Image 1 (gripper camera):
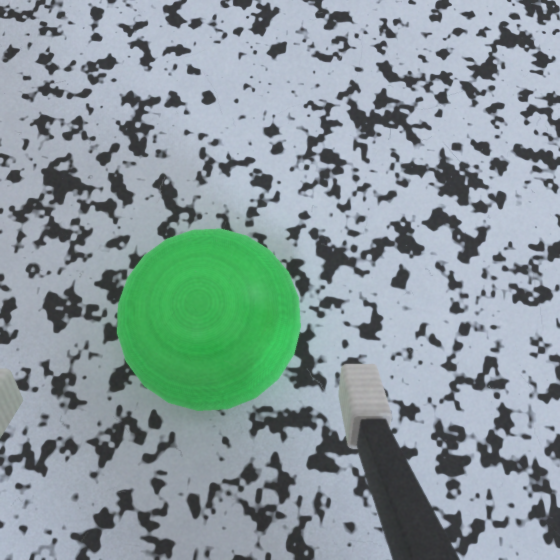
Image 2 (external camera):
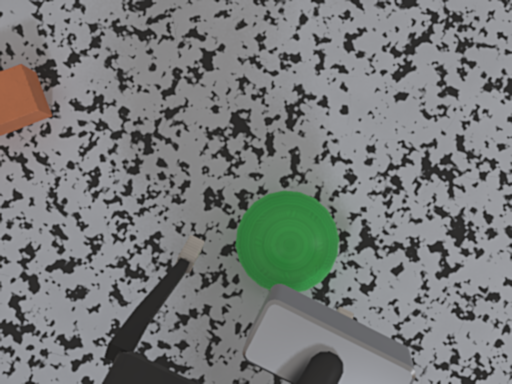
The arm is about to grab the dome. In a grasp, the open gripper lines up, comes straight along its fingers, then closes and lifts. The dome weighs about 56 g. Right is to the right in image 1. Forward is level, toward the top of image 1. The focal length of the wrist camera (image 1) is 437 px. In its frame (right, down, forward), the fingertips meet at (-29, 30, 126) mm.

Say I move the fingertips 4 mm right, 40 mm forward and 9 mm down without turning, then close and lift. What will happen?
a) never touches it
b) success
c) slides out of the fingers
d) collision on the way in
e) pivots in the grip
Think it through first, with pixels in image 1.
Open fingertips: (61, 258) and (342, 256)
Their height above the table: 35 mm
Way in: clear.
The fingers overlap it by 5 mm from their tips.
They meet a corner or a slope.
That's too steep for friction to hold.
Answer: c
